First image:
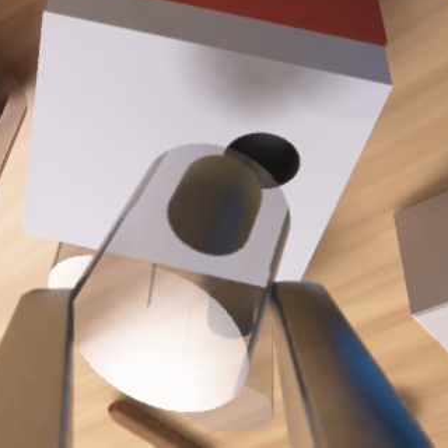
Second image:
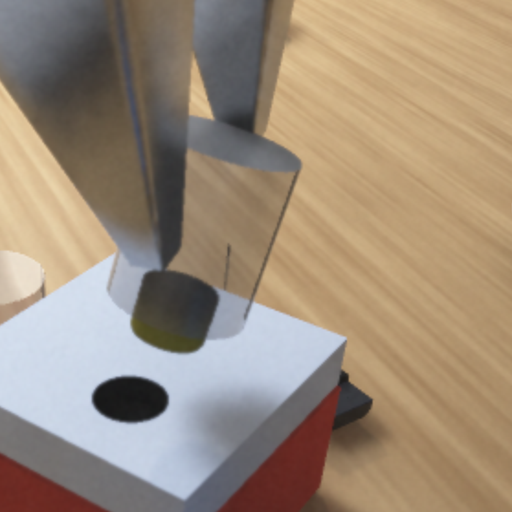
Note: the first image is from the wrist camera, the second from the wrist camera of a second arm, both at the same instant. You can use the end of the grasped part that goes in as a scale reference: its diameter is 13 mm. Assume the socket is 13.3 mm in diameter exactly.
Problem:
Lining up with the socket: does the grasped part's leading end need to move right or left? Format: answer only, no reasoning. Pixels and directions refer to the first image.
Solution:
right
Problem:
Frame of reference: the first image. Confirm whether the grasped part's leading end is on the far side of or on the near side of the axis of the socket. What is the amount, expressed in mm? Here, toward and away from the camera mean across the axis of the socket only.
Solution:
near side, 4 mm
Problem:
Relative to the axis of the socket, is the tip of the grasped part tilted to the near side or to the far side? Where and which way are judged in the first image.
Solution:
far side
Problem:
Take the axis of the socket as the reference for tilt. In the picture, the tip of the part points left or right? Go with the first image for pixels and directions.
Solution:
right
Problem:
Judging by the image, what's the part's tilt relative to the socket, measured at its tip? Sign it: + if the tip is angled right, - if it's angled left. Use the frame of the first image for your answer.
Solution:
12°
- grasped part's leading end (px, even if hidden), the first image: (223, 187)
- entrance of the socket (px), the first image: (261, 161)
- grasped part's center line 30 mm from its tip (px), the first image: (162, 320)
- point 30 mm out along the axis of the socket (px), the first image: (259, 307)
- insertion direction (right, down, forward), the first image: [0.15, -0.59, 0.79]
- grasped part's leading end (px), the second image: (166, 334)
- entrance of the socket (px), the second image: (130, 398)
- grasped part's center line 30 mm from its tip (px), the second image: (220, 163)
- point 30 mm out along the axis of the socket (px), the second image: (135, 242)
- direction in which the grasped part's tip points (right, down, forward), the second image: [-0.26, 0.83, 0.50]
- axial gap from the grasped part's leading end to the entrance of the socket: 11 mm
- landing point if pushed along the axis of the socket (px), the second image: (163, 385)
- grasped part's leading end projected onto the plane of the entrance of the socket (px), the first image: (226, 143)
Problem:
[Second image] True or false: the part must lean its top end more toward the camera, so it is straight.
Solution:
True
